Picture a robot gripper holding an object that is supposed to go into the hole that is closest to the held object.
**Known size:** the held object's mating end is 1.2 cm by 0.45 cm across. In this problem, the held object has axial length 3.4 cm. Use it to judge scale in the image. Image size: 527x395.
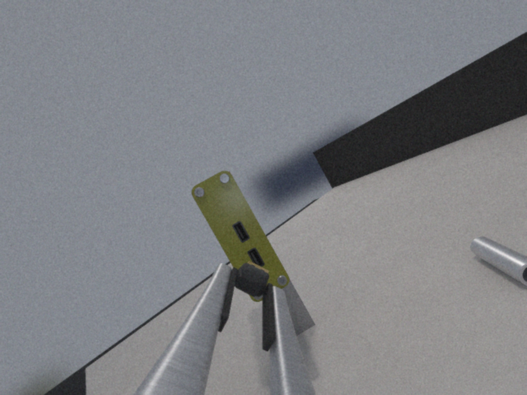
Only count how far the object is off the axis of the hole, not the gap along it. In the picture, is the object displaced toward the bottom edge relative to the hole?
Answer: No
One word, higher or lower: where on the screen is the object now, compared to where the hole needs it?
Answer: higher
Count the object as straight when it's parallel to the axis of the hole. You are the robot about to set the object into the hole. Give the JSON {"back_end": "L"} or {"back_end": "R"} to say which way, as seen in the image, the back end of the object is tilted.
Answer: {"back_end": "L"}
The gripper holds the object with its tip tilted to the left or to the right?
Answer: The tip is tilted to the right.
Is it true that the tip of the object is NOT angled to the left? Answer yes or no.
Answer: yes
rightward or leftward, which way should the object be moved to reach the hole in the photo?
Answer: rightward
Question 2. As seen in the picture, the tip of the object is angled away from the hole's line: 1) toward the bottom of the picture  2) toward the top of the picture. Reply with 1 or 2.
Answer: 1
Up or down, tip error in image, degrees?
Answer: Down 3°
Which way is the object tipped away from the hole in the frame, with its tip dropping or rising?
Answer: dropping
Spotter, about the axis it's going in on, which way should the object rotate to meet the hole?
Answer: Clockwise
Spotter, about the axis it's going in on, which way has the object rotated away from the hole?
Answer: Counterclockwise
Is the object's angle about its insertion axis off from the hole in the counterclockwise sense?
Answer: Yes.
